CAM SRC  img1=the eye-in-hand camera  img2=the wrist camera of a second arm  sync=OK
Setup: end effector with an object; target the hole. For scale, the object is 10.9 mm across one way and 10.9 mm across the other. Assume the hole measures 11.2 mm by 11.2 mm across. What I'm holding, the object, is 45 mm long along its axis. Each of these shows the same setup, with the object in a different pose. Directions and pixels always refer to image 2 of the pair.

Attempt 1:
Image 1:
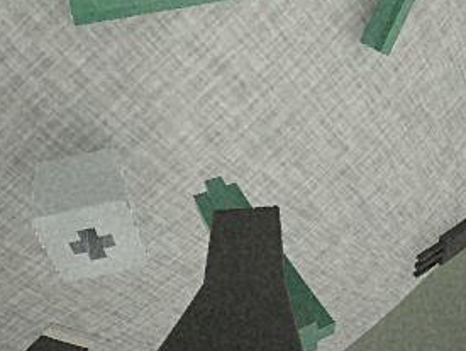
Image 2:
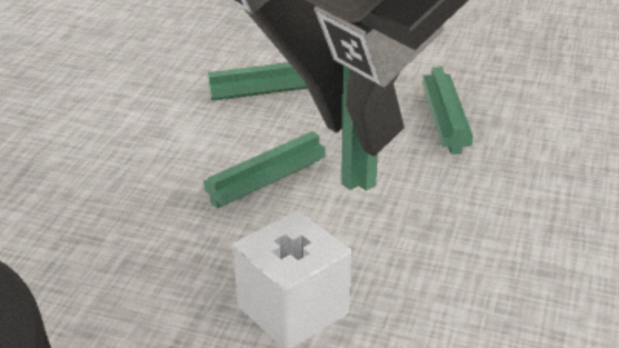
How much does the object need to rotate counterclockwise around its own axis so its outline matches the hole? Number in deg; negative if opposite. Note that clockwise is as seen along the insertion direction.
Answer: 0

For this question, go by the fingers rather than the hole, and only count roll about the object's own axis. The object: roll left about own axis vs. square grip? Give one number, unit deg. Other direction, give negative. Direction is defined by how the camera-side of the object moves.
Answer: 0

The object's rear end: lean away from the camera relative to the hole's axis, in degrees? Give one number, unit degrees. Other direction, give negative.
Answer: 0

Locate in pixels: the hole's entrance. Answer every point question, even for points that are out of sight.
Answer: (291, 247)

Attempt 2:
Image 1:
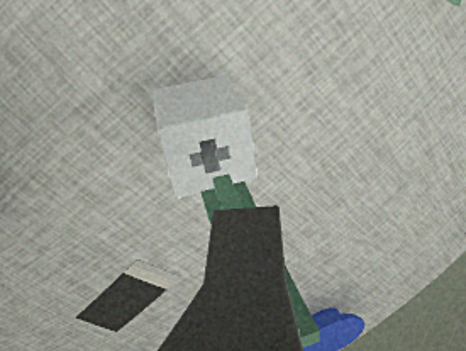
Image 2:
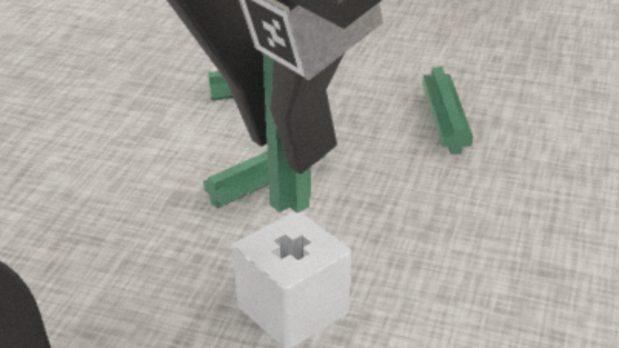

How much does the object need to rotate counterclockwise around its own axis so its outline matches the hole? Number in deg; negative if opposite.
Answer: 0

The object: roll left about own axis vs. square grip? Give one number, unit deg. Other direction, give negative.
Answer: 0

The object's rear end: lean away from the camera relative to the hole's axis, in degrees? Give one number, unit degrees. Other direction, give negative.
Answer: 0

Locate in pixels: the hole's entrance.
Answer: (291, 247)

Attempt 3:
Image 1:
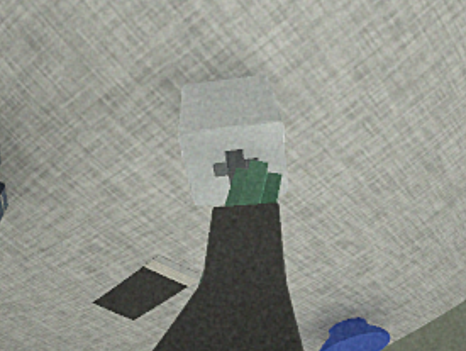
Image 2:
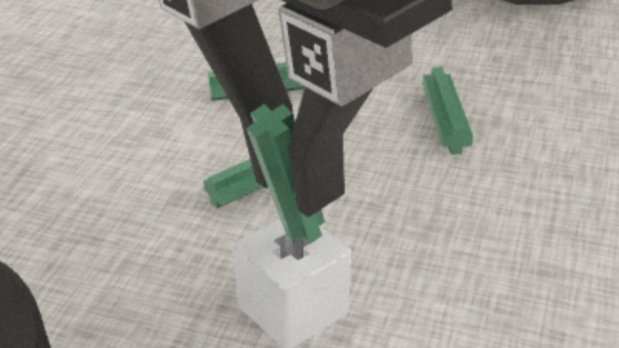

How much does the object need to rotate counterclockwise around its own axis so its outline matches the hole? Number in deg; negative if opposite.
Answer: 7

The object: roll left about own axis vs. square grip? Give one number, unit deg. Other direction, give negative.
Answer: 9

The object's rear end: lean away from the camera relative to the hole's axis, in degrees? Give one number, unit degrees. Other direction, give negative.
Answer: -15

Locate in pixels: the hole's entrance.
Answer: (291, 247)
